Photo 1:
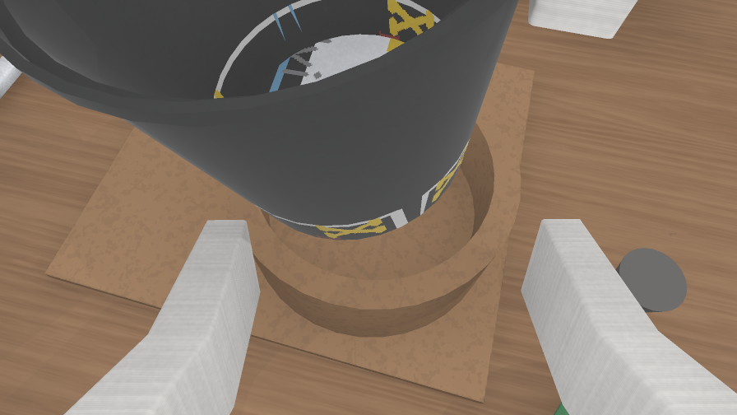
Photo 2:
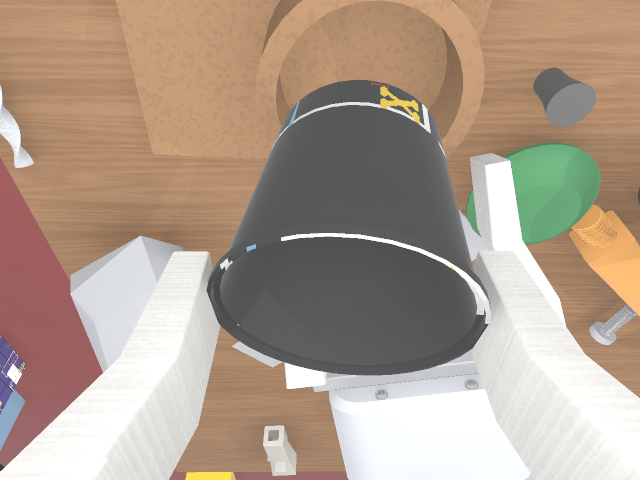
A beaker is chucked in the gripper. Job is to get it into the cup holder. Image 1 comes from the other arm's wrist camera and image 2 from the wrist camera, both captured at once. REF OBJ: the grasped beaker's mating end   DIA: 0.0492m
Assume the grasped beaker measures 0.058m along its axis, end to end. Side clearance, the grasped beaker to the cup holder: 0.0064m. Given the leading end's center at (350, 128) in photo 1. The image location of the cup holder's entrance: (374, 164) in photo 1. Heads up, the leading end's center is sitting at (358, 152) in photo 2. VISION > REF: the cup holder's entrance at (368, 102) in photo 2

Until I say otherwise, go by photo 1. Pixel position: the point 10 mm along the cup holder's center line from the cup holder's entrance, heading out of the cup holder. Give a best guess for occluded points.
(375, 142)
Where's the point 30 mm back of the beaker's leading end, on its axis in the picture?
(317, 31)
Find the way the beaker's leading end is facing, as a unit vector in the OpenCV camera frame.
[0.13, 0.34, 0.93]
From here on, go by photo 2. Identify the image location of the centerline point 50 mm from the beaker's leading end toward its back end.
(346, 290)
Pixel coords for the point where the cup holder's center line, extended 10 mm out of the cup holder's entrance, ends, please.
(371, 117)
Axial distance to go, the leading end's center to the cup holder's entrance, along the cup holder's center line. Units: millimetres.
22 mm
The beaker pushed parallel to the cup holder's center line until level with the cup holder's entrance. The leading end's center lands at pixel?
(353, 118)
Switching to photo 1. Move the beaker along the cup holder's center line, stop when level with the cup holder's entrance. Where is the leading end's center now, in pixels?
(351, 179)
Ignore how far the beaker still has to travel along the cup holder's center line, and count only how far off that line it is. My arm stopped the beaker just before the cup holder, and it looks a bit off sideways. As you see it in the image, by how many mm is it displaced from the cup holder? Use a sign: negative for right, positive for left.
+6 mm
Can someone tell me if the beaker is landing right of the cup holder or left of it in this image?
It's landing left of it.
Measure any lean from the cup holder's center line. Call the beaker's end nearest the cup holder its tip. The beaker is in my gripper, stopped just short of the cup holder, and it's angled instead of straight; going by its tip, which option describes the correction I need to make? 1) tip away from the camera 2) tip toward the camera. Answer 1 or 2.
2
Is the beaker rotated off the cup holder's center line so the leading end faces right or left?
Right
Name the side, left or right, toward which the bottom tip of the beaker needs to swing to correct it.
left
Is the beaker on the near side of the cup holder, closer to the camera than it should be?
Yes
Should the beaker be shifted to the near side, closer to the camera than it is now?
No
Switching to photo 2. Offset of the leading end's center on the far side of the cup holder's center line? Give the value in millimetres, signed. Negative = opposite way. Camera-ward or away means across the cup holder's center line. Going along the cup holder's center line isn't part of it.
5
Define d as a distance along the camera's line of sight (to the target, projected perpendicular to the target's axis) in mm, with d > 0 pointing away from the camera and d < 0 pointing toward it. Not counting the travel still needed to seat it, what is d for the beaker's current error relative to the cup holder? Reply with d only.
5
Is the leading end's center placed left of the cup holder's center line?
Yes
